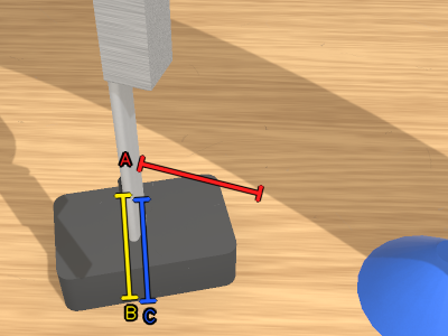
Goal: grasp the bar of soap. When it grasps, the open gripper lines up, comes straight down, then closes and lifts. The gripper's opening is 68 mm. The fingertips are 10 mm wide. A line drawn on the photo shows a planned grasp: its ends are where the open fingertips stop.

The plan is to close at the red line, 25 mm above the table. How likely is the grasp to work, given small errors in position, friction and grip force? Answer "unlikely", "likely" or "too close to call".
unlikely
